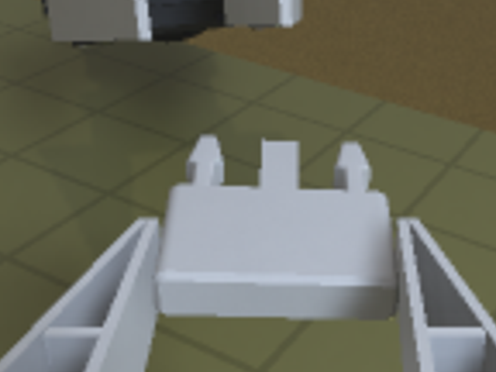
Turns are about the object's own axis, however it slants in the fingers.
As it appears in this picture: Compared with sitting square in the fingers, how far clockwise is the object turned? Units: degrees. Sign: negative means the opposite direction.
+4

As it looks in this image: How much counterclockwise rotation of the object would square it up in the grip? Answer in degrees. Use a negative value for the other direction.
+4

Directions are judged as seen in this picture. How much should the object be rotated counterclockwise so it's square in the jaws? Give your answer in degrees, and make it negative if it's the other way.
+4

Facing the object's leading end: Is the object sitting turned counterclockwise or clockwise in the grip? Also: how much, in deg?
Counterclockwise, 4 deg
